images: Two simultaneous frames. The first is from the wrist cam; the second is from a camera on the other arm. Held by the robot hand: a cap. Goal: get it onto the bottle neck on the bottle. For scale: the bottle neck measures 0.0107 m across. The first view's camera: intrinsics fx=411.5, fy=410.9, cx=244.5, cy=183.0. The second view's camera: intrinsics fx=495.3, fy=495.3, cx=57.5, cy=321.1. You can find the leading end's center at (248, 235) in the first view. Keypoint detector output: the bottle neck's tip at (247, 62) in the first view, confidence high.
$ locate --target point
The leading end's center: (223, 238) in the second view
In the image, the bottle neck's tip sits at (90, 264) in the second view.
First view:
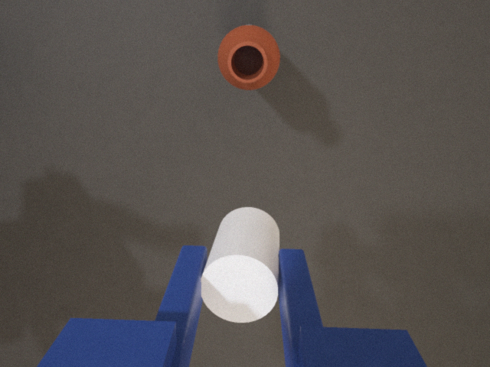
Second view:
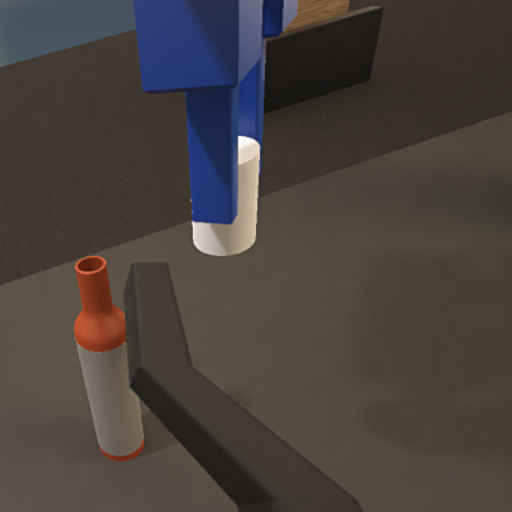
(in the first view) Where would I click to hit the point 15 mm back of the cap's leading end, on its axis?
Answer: (243, 263)
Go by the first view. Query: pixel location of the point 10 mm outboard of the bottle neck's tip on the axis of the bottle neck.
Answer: (246, 65)
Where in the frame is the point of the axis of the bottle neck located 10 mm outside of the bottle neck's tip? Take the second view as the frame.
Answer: (86, 238)
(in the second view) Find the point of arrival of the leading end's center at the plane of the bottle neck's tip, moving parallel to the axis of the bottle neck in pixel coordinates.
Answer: (222, 281)
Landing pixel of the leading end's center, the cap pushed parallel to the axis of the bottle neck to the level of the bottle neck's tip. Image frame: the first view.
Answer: (249, 213)
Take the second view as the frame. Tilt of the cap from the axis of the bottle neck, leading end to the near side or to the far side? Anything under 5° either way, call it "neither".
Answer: neither
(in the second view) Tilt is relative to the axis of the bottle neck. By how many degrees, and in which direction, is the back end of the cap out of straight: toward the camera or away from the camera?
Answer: 3.7°, toward the camera
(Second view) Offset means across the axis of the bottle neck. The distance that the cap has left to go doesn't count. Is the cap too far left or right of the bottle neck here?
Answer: right
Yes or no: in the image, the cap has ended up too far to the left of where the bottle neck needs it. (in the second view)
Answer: No
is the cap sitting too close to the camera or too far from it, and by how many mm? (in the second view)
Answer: too close to the camera, 16.4 mm
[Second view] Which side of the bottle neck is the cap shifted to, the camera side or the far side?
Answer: The camera side, 16.4 mm.
